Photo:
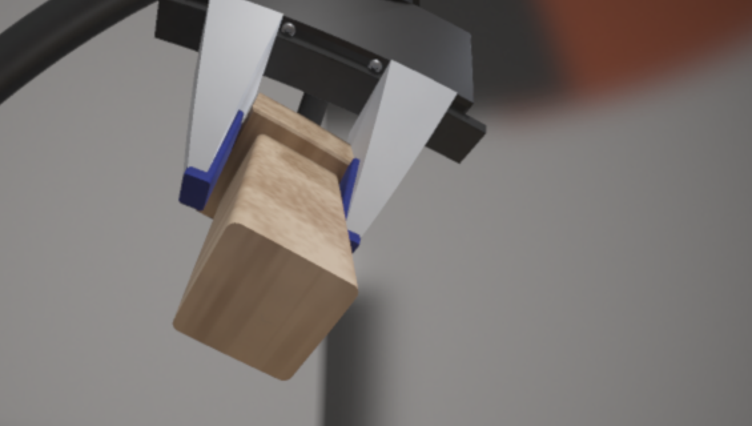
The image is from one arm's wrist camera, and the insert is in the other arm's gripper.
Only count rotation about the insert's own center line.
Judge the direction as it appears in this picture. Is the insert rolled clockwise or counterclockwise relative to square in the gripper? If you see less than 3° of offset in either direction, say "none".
Clockwise

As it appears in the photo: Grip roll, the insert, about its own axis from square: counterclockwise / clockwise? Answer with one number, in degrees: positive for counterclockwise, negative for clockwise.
-8

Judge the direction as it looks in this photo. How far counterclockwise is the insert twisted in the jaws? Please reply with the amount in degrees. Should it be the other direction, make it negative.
-8

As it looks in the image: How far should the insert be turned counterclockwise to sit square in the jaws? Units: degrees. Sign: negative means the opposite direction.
8
